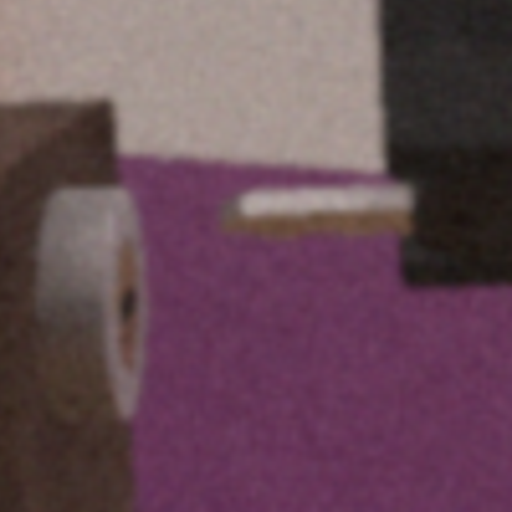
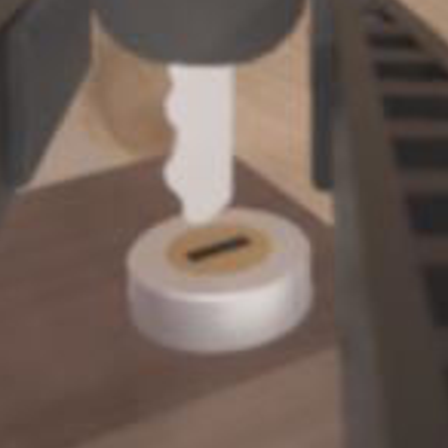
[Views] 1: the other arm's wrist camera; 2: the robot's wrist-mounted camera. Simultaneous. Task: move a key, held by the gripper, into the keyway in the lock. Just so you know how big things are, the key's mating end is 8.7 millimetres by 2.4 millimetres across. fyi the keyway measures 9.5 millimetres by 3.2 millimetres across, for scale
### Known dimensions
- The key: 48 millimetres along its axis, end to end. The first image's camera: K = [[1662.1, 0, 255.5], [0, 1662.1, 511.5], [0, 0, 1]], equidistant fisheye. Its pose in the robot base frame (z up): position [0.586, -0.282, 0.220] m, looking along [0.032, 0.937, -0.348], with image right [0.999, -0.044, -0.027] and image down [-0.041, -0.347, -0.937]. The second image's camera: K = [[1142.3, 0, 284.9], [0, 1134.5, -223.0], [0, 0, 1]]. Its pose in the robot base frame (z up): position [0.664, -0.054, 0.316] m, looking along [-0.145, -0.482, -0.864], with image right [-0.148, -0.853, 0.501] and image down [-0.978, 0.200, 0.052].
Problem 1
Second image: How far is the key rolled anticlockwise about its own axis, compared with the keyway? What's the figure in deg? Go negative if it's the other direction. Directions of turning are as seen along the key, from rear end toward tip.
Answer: -30.9

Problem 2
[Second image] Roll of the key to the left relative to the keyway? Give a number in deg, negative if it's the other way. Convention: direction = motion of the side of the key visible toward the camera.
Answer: 30.9

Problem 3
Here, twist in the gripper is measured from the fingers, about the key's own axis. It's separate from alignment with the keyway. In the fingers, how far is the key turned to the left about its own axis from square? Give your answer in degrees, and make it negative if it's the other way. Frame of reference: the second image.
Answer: 0.0

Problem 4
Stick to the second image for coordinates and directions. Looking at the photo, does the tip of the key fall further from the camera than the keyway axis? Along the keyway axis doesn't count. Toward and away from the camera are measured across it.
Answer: No

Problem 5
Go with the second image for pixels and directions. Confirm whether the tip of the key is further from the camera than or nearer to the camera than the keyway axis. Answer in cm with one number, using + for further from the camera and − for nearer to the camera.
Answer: -0.99

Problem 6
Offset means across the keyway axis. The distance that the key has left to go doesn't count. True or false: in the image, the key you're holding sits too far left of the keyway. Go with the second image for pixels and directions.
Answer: True
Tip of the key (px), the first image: (221, 219)
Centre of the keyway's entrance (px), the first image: (127, 305)
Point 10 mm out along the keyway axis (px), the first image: (220, 303)
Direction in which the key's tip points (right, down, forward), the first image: [-0.99, 0.03, 0.14]
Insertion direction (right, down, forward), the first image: [-1.00, 0.00, 0.09]
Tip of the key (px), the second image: (196, 217)
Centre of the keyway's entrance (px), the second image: (218, 249)
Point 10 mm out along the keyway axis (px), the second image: (215, 179)
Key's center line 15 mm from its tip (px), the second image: (197, 104)
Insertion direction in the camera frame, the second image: [0.04, 1.00, 0.08]
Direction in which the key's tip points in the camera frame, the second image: [-0.02, 0.99, 0.10]
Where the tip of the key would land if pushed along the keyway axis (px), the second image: (199, 288)
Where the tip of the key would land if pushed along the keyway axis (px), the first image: (133, 221)

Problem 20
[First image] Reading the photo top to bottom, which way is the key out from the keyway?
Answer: Toward the top

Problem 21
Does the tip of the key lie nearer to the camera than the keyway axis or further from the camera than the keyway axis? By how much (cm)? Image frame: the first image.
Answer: 0.49 cm further

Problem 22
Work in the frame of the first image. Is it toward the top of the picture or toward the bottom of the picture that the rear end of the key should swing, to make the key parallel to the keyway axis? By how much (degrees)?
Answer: 2.2° down

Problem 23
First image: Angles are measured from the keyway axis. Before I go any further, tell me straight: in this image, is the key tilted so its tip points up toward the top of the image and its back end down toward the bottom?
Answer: No
